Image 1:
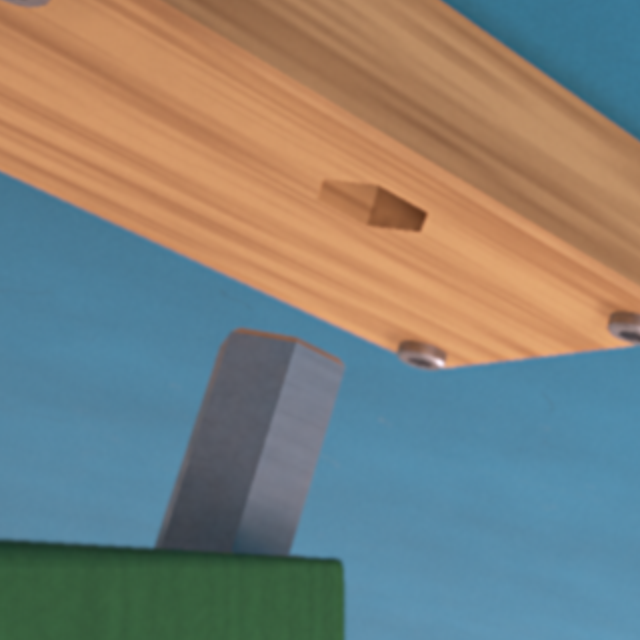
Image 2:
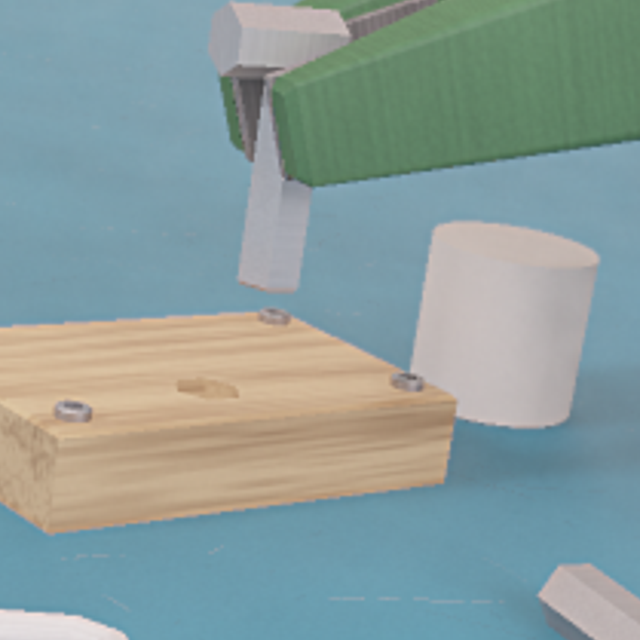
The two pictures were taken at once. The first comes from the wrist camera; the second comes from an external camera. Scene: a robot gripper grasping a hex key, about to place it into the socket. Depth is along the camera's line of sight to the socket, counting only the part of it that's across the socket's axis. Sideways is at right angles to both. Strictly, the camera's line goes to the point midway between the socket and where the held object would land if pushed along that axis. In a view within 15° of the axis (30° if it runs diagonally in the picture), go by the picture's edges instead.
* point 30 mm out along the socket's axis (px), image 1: (269, 543)
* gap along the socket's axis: 16 mm
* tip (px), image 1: (285, 349)
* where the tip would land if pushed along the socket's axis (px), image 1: (342, 169)
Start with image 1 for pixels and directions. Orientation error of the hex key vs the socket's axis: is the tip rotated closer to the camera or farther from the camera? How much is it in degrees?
0°
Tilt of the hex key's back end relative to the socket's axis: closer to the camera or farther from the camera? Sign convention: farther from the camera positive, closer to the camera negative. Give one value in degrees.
0
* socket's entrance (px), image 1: (372, 206)
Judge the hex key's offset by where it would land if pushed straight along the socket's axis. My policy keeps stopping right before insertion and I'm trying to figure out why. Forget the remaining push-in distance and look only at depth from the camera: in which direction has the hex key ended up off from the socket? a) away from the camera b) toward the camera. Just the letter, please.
b
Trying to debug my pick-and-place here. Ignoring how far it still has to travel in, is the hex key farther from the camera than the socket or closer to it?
Closer
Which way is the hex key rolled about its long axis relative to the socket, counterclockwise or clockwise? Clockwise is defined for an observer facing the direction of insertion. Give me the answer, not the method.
clockwise
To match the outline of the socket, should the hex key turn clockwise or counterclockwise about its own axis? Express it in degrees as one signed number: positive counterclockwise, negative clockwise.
+8
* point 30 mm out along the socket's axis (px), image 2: (234, 177)
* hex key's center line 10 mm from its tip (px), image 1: (247, 470)
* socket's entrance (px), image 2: (207, 389)
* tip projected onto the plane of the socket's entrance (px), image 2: (252, 394)
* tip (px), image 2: (267, 284)
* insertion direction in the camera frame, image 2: [-0.16, 0.92, 0.36]
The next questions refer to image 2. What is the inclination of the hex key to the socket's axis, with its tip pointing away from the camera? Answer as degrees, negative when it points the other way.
0
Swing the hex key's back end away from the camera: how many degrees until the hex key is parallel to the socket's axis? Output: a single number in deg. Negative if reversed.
0
